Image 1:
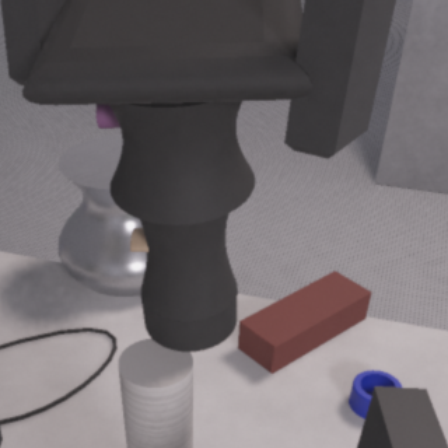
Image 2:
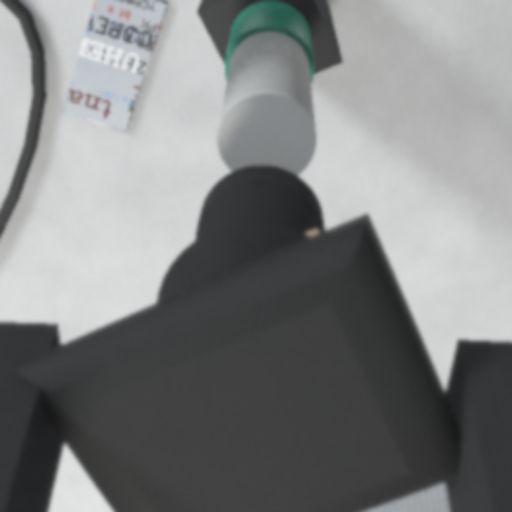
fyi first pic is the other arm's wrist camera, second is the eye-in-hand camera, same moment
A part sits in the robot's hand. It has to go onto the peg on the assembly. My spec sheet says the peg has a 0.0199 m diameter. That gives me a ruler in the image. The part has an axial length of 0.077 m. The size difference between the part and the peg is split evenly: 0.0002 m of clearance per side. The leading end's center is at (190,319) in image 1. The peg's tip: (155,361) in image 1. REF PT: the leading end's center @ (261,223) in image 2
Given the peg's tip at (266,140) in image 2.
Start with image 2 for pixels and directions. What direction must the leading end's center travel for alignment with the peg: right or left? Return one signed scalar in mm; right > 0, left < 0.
0.4
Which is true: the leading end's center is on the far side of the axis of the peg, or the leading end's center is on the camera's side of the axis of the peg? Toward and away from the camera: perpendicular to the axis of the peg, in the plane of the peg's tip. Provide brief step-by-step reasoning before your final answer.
Image 2: leading end at (261,223), peg at (266,140)
Image 1: leading end at (190,319), peg at (155,361)
Let g be the gap along the axis, d the offset away from image 2's camera, and s the offset to the right in image 2
s ≈ -0.4 mm
In image 2 it looks 17.2 mm out along the axis: 0.36 g + 0.93 d = 17.2
In image 1 it looks 11.2 mm out along the axis: 0.75 g + 0.54 d + 0.38 s = 11.2
Solving: g = 2.5 mm, d = 17.5 mm
Answer: far side
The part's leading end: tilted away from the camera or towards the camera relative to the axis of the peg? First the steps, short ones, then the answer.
Leading end at (261,223)
50 mm back along its center line: (255,339)
If it were straight, that would be at (255,365)
The difference has a component of 24.8 px towards the camera
At about 5.23 px/mm, that's 24.8 / 5.23 = 4.7 mm
Its back end leans asin(4.7 / 50) = 5° that way, so its leading end points away from the camera
Answer: away
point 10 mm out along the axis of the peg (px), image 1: (154,332)
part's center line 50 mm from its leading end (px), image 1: (180,150)
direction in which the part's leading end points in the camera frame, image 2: [0.02, -0.50, 0.87]
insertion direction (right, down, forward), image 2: [0.02, -0.58, 0.81]
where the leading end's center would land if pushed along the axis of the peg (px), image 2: (261,218)
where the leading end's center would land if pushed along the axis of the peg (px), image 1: (190,326)
